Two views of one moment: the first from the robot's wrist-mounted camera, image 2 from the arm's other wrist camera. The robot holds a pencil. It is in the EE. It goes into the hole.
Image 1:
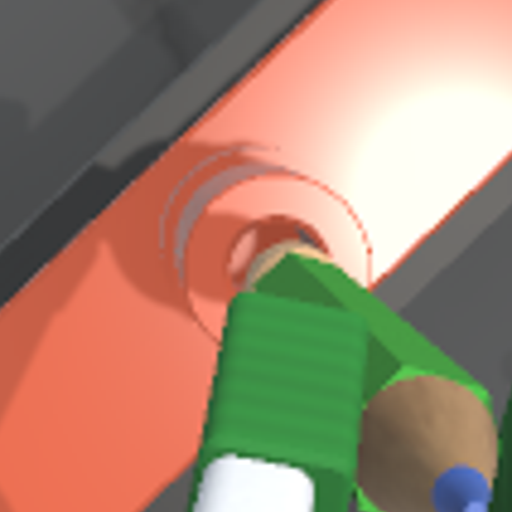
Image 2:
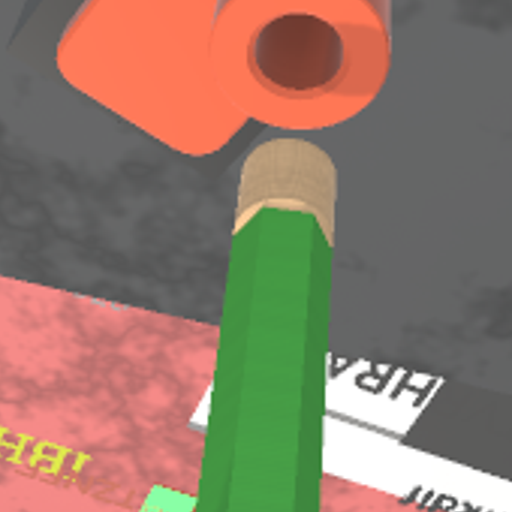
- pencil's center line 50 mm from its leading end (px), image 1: (334, 341)
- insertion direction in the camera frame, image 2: [0.10, -0.62, 0.78]
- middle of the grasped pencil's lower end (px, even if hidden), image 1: (291, 289)
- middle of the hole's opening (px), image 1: (277, 270)
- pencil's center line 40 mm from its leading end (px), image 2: (264, 435)
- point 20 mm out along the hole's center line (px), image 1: (290, 285)

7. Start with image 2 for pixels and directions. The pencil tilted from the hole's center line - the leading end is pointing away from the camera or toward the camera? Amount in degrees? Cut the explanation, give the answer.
0°

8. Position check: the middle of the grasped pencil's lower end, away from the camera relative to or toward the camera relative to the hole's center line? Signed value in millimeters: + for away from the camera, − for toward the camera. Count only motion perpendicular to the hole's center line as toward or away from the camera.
-0.1
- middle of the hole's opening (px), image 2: (298, 56)
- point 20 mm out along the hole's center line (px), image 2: (290, 148)
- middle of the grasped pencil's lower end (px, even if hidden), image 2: (289, 171)
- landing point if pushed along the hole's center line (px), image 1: (276, 271)
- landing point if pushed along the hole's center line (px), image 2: (300, 55)
